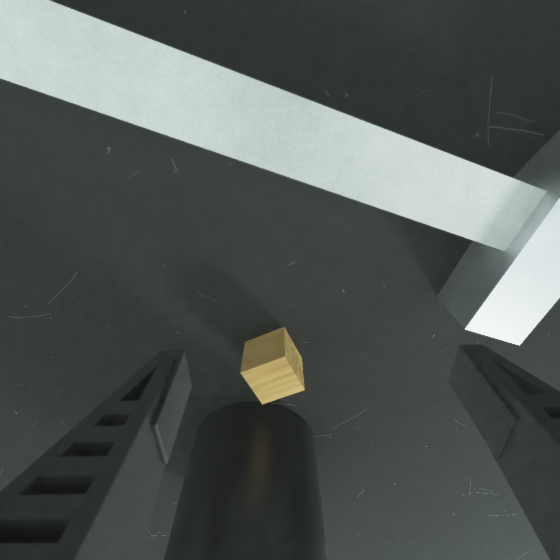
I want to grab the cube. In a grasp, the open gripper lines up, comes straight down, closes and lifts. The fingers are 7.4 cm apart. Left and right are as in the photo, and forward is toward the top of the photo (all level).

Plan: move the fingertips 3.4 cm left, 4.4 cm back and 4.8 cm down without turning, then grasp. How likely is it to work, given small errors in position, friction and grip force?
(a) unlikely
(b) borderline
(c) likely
c

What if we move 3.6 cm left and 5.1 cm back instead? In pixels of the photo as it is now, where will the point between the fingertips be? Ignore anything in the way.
(208, 476)

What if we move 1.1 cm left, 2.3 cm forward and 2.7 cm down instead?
(280, 251)
